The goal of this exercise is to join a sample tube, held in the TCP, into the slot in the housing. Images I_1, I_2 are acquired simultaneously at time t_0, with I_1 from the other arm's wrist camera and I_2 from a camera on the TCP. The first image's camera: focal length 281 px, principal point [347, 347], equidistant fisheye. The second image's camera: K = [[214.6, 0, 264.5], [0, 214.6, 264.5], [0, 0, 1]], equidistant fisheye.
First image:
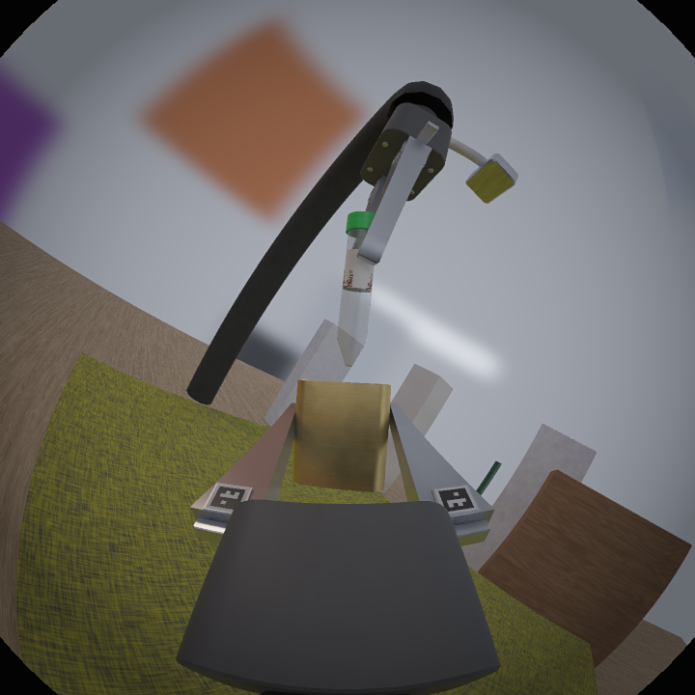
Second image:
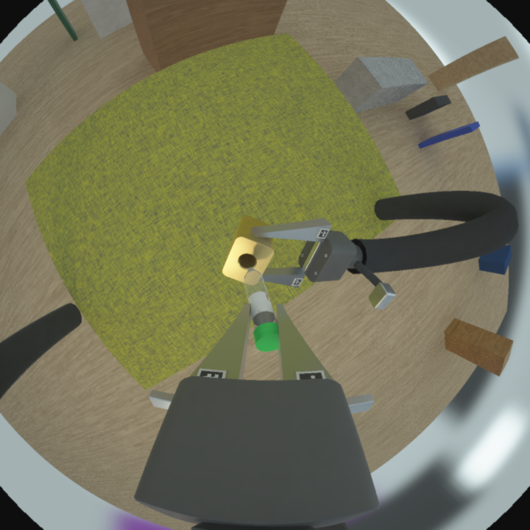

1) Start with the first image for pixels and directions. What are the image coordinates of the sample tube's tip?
[348, 365]
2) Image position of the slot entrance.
[349, 383]
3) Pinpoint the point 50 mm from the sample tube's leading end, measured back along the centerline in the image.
[356, 291]
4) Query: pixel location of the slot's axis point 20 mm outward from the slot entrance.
[350, 354]
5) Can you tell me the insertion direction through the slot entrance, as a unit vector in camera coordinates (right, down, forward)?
[-0.06, 0.99, -0.14]
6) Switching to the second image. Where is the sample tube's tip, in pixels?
[250, 268]
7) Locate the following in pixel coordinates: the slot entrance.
[247, 261]
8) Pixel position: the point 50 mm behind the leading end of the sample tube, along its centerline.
[258, 298]
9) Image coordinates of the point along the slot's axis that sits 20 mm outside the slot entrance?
[245, 271]
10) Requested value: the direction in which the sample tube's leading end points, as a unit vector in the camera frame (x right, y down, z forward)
[-0.20, -0.56, 0.81]
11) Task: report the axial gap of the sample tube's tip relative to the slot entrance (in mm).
11.3 mm
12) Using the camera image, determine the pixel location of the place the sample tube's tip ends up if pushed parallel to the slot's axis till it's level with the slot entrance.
[251, 263]
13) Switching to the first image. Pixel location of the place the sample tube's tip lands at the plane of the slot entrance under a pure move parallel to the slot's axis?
[347, 382]
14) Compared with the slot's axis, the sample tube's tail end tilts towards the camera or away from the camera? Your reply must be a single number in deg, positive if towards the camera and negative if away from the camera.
12
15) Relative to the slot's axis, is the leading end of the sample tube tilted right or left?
Left
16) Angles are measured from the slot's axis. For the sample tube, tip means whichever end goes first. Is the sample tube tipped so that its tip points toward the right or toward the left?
Its tip points toward the left.
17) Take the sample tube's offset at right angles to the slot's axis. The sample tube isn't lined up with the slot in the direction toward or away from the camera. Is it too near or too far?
Too near
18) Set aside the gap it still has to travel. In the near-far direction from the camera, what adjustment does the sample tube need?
Move it farther from the camera.
